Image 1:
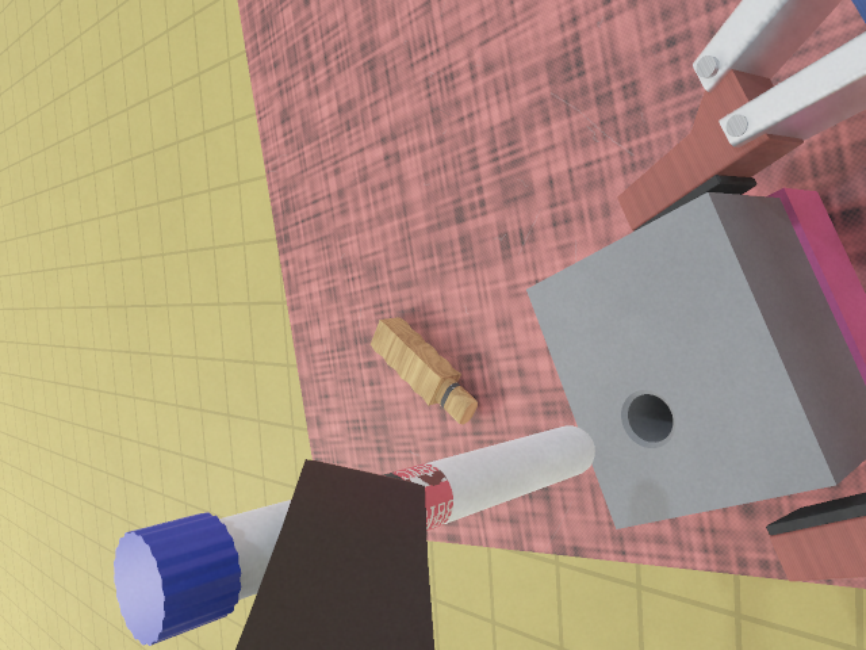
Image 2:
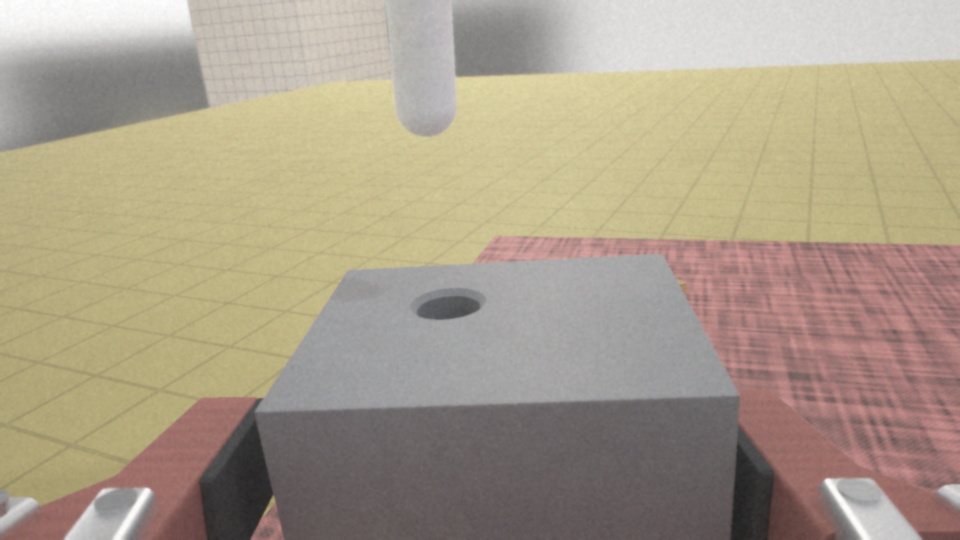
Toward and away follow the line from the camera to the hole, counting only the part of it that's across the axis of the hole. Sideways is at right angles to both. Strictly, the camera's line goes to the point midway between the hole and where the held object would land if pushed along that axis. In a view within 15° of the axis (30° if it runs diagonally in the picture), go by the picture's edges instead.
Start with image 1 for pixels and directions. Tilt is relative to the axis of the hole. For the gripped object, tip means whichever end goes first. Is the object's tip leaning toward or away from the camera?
It's leaning away from the camera.

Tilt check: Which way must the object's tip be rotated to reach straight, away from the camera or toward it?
The tip must be rotated 2.7° toward the camera.

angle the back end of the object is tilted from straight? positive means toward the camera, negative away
+2.7°

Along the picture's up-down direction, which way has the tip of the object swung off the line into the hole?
Downward

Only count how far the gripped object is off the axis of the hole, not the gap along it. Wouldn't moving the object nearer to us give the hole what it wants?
No

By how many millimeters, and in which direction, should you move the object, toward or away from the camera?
1 mm away from the camera
